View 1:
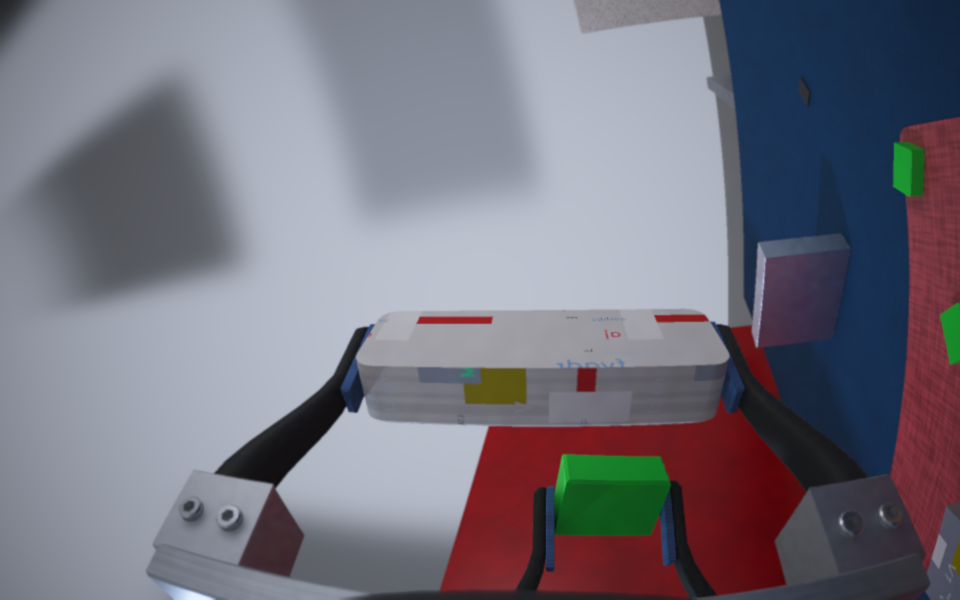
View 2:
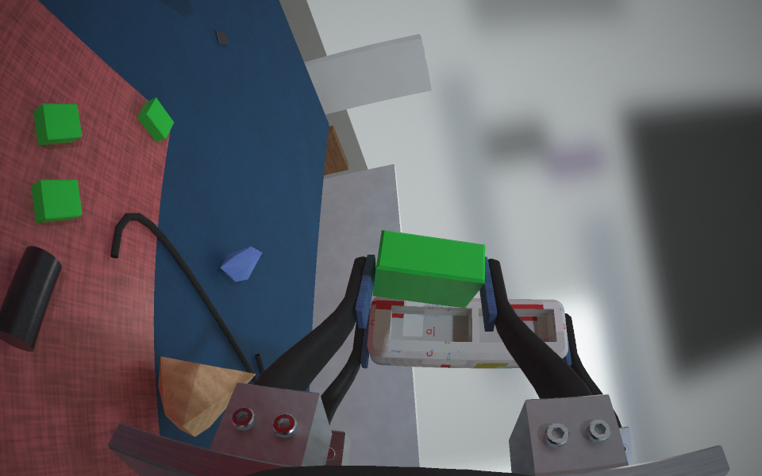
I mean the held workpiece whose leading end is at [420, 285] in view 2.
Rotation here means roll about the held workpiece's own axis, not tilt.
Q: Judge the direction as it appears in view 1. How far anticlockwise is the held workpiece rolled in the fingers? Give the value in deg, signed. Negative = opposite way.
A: 3
